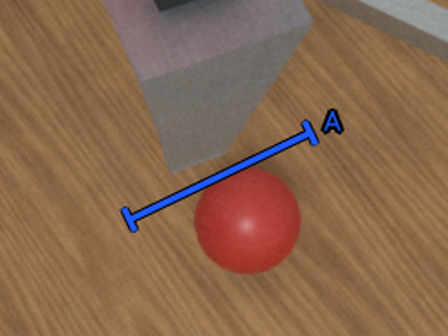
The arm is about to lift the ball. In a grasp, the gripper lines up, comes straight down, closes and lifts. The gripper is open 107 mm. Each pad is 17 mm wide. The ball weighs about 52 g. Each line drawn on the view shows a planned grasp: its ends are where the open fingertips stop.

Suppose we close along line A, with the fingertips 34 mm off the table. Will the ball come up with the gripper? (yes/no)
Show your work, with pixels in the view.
Open fingertips: (129, 219) and (310, 132)
Way in: clear.
The fingers overlap it by 14 mm from their tips.
They only catch its edge, so the first finger pushes it aside.
Answer: no
